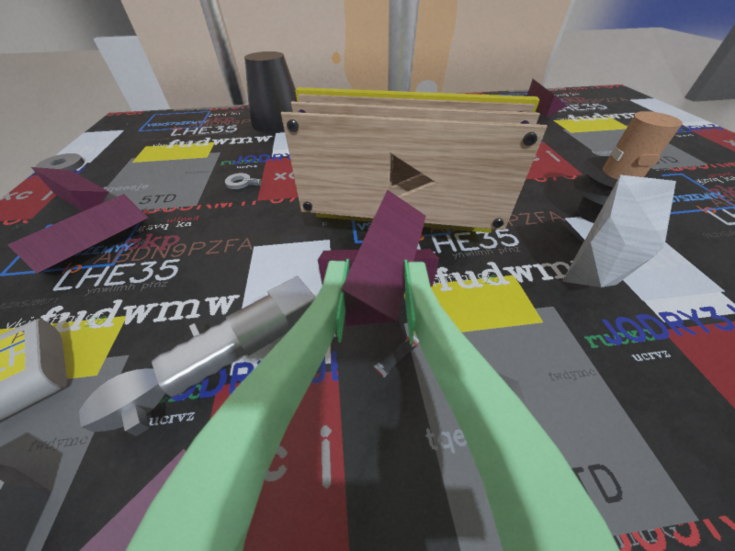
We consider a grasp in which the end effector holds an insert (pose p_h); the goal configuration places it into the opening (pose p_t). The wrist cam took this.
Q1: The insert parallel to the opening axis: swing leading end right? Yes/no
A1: no
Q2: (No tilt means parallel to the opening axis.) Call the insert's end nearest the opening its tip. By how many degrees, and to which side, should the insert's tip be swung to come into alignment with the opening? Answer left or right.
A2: 7 degrees, left
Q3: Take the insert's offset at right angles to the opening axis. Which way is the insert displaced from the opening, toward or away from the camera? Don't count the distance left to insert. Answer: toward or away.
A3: away
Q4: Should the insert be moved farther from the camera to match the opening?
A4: No
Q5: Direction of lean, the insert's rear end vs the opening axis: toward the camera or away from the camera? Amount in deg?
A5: away, 1°
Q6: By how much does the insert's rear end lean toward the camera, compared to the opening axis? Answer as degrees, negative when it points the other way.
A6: -1
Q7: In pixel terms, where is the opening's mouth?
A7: (404, 180)
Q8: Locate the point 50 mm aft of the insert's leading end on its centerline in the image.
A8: (373, 280)
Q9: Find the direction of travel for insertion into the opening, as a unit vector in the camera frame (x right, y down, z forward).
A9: [0.16, -0.73, 0.67]
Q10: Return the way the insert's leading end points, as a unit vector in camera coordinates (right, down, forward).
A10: [0.29, -0.71, 0.64]
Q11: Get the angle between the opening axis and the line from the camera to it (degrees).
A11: 30°
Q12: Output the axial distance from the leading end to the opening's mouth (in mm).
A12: 20.5 mm
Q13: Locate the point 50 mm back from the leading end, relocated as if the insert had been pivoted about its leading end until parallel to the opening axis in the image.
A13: (388, 283)
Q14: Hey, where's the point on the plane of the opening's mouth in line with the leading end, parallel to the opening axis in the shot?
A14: (403, 190)
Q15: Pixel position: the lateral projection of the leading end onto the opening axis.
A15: (401, 201)
